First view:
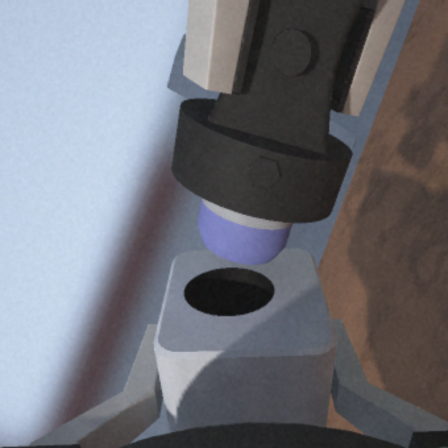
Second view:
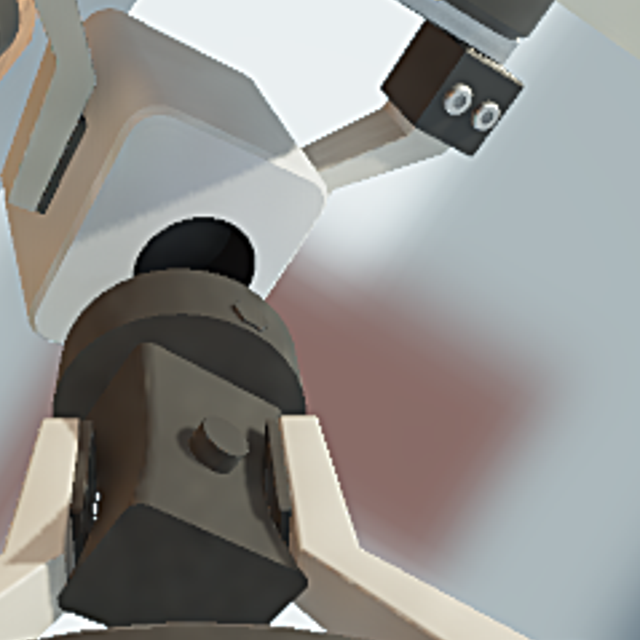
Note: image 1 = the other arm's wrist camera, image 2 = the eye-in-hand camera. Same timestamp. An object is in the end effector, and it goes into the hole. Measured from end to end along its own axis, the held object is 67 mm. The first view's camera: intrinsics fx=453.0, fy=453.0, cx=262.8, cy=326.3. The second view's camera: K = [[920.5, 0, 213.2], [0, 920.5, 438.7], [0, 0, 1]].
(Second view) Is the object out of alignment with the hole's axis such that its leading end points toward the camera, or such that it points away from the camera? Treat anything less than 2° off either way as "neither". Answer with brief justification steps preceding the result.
Leading end at (178,325)
50 mm back along its center line: (181,504)
If it were straight, that would be at (256,524)
The difference has a component of 38.6 px toward the camera
At about 4.27 px/mm, that's 38.6 / 4.27 = 9.0 mm
Its back end leans asin(9.0 / 50) = 10° that way, so its leading end points away from the camera
Final answer: Away

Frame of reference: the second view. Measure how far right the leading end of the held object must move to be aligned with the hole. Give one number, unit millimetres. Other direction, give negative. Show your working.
Leading end at (178,325), hole at (194,273)
Gap along the axis ≈ 10.3 mm
Pushed straight in, it lands at (166,293)
Its miss has a component of 33.8 px left
Scale that way ≈ 5.16 px/mm
Offset = 33.8 / 5.16 = 6.6 mm
Final answer: 6.6

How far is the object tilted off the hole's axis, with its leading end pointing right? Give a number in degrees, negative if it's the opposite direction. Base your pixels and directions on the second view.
10

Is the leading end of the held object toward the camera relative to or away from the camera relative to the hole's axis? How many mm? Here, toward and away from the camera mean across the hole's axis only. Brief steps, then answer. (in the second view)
The second view: leading end at (178,325), hole at (194,273)
The first view: leading end at (239,245), hole at (229,290)
Let g be the gap along the axis, d the offset away from the second view's camera, and s the offset to the right in the second view
s ≈ -6.6 mm
In the second view it looks 7.5 mm out along the axis: 0.6 g + 0.8 d + 0.02 s = 7.5
In the first view it looks 11.9 mm out along the axis: 0.85 g + 0.37 d - 0.38 s = 11.9
Solving: g = 10.2 mm, d = 1.9 mm
Final answer: 1.9 mm away

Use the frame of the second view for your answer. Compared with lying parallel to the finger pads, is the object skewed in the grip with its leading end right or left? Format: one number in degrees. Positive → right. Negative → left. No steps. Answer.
0
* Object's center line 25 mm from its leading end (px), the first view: (262,152)
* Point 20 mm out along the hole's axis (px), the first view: (225,221)
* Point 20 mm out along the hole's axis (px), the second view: (222,336)
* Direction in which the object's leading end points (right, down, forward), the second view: [-0.04, -0.61, 0.79]
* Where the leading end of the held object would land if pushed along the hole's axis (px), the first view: (240,278)

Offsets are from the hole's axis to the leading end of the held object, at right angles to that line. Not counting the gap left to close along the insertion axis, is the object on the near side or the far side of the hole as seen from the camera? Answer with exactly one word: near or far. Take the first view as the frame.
far

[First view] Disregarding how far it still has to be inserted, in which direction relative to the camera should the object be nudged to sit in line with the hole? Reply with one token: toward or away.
toward
